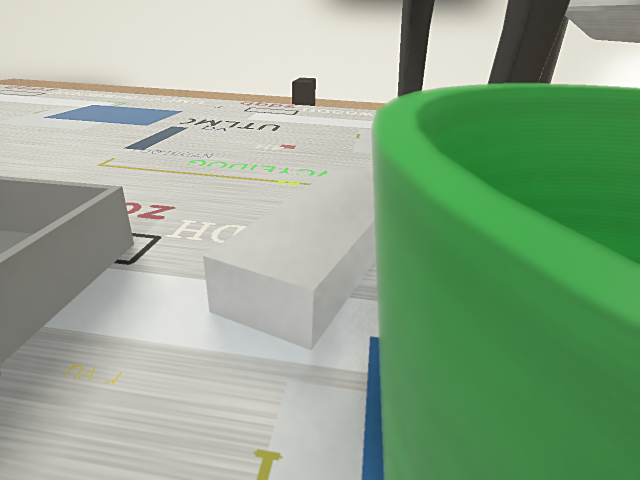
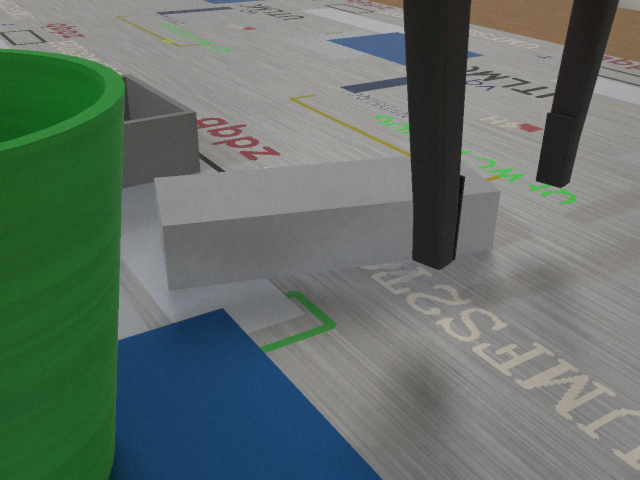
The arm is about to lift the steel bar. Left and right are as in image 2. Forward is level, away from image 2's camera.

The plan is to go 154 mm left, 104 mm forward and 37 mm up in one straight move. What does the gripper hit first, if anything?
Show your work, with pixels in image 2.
Path of the gripper's tip: (500, 215) to (137, 47)
Height above the table: 21 mm to 58 mm
Nothing is in the way.
Answer: Nothing
